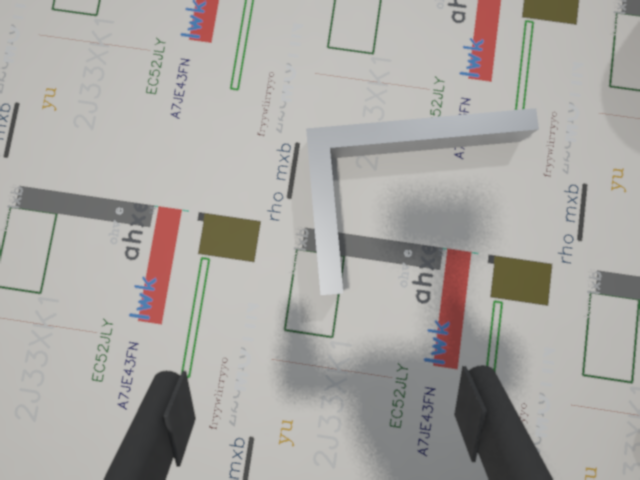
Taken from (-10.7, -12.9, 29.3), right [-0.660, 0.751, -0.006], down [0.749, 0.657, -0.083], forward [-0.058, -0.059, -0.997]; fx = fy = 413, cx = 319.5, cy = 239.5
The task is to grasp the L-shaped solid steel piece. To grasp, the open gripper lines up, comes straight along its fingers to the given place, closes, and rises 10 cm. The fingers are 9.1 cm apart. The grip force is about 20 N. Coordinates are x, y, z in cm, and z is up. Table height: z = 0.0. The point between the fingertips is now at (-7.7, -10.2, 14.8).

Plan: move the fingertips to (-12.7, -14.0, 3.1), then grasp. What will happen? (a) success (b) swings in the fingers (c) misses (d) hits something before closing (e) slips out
e
